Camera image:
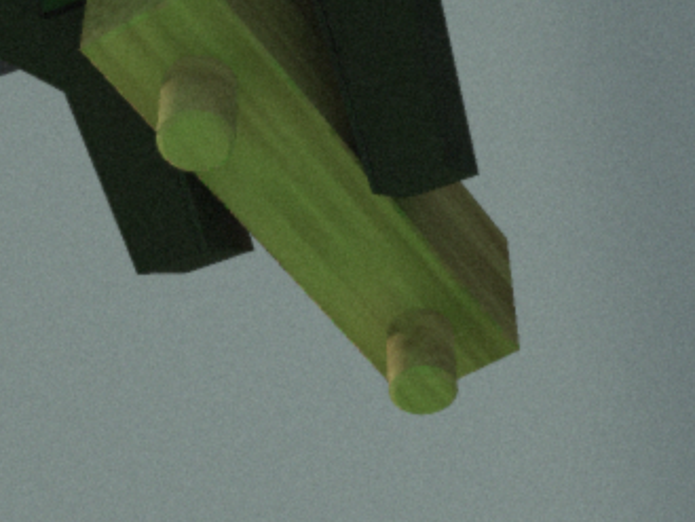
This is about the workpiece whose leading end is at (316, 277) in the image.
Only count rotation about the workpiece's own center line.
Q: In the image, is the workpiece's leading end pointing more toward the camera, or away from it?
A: Toward

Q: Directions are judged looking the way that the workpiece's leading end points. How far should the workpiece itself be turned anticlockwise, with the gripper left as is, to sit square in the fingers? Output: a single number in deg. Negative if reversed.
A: +9.8
